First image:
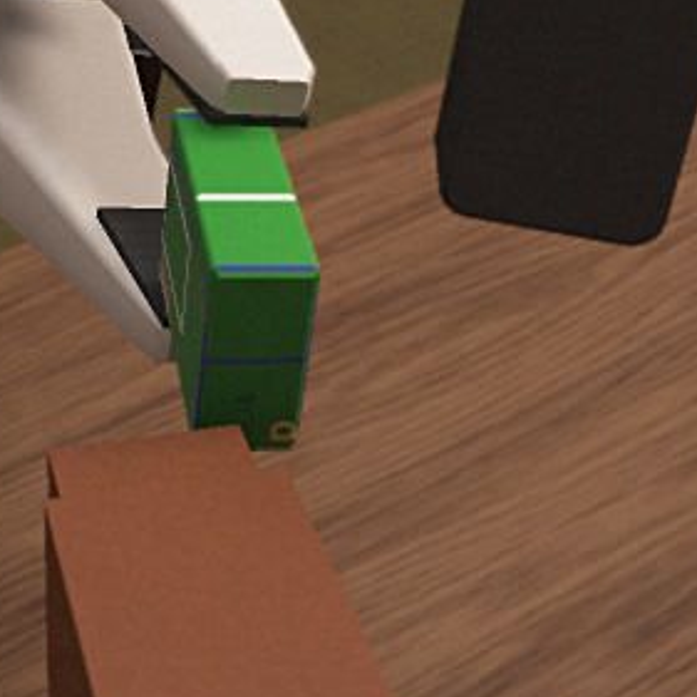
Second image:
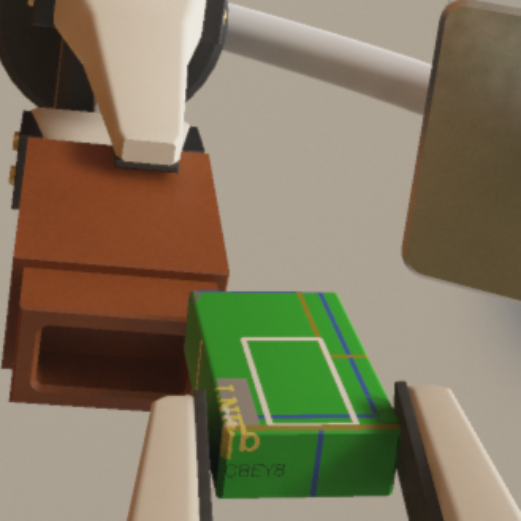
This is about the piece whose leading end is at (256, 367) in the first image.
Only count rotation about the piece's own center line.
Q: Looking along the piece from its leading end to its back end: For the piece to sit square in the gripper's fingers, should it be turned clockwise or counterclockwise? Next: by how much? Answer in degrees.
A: Clockwise, 7.8 degrees
